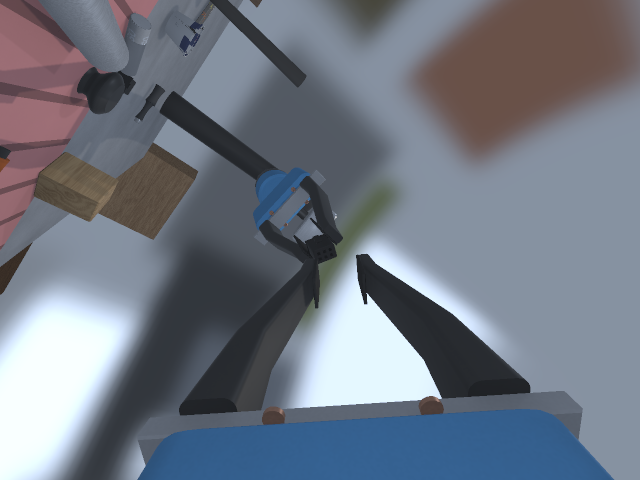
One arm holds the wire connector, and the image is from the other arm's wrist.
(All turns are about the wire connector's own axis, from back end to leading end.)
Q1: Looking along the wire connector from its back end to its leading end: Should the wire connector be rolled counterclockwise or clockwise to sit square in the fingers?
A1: clockwise

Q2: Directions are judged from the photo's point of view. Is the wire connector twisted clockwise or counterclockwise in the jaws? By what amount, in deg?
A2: clockwise, 29 deg

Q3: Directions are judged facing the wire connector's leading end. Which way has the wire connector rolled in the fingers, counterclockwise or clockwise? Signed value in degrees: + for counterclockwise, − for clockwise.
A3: -29
